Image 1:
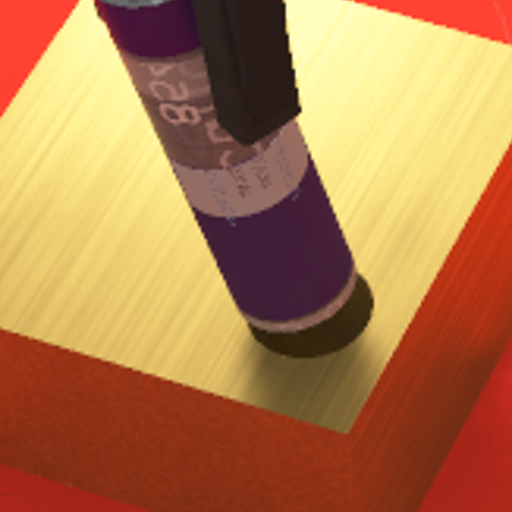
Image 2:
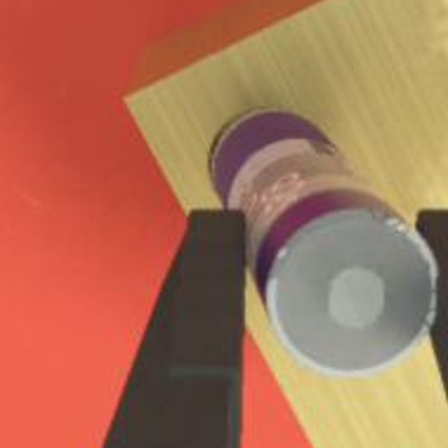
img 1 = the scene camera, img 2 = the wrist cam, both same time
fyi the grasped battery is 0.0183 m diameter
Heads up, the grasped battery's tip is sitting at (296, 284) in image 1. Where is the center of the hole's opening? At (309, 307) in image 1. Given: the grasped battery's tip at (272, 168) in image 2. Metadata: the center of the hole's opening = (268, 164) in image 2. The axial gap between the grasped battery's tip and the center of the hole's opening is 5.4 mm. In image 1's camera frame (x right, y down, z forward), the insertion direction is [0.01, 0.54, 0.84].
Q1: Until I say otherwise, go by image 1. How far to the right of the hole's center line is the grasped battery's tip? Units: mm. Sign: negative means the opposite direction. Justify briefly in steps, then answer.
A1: Tip at (296, 284), hole at (309, 307)
Gap along the axis ≈ 5.4 mm
Pushed straight in, it lands at (301, 308)
Its miss has a component of 8.3 px to the left
Scale that way ≈ 6.89 px/mm
Offset = 8.3 / 6.89 = 1.2 mm
Answer: -1.2
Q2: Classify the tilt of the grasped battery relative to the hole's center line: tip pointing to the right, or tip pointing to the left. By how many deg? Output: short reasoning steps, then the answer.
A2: Tip at (296, 284)
50 mm back along its center line: (187, 37)
If it were straight, that would be at (242, 41)
The difference has a component of 52.8 px to the left
At about 7.67 px/mm, that's 52.8 / 7.67 = 6.9 mm
Its back end leans asin(6.9 / 50) = 8° that way, so its tip points to the right
Answer: Right, 8 degrees
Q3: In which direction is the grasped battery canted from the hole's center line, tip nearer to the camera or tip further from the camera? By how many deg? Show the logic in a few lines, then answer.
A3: Tip at (296, 284)
50 mm back along its center line: (187, 37)
If it were straight, that would be at (242, 41)
The difference has a component of 17.0 px further from the camera
At about 5.53 px/mm, that's 17.0 / 5.53 = 3.1 mm
Its back end leans asin(3.1 / 50) = 4° that way, so its tip points nearer to the camera
Answer: Nearer, 4 degrees
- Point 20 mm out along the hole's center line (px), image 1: (289, 217)
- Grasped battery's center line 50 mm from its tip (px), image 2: (329, 257)
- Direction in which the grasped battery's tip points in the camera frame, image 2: [-0.12, -0.23, 0.96]
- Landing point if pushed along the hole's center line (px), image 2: (272, 158)
